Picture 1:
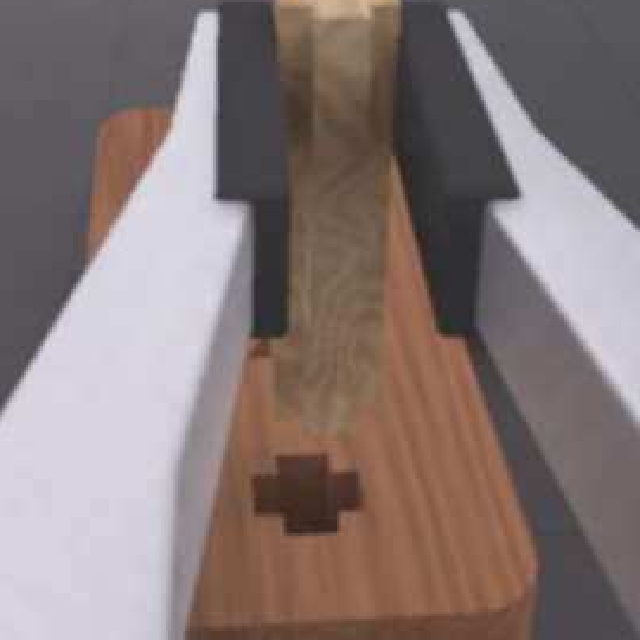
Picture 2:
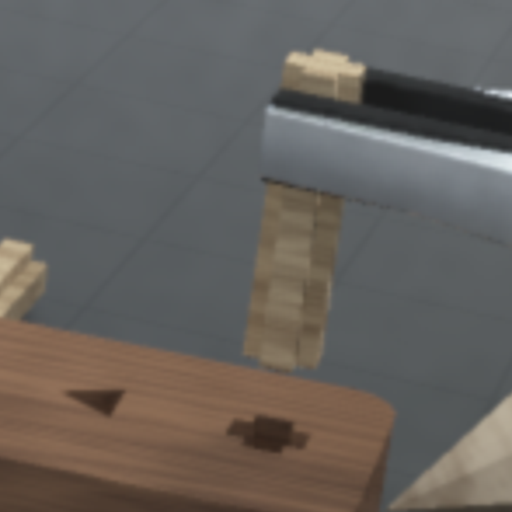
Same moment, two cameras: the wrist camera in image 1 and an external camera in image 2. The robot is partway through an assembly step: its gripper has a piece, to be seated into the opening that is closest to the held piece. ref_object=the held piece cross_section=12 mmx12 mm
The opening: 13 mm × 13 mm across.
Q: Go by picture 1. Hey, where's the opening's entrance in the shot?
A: (307, 492)
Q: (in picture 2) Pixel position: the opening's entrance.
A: (268, 434)
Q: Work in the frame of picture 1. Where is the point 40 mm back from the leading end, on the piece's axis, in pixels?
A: (333, 85)
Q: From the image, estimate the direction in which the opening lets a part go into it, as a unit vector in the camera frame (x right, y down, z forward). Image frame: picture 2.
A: [-0.14, 0.91, 0.39]
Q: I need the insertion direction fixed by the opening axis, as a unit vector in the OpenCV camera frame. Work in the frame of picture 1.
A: [-0.01, 0.93, 0.37]
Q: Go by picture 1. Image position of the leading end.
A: (323, 401)
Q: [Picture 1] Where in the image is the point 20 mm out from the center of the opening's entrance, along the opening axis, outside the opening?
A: (311, 352)
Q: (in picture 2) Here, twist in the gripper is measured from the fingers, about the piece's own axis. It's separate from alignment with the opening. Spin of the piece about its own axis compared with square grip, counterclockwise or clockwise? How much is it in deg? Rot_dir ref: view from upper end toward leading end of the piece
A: Counterclockwise, 3°
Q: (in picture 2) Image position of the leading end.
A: (281, 356)
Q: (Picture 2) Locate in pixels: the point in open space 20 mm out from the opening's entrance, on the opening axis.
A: (285, 322)
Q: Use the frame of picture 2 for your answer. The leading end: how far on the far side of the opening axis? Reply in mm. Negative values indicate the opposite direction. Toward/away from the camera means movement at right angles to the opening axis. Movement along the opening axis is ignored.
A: 1.5
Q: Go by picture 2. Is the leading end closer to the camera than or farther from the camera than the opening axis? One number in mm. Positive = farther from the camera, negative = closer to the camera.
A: 1.5
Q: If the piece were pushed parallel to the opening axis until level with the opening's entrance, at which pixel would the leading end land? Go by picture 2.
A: (271, 430)
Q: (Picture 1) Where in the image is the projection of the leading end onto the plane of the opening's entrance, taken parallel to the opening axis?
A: (320, 492)
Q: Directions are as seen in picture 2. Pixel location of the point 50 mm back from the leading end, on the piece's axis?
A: (324, 65)
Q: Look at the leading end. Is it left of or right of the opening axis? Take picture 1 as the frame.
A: Right
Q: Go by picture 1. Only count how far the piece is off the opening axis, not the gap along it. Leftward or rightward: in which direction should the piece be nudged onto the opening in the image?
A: Leftward
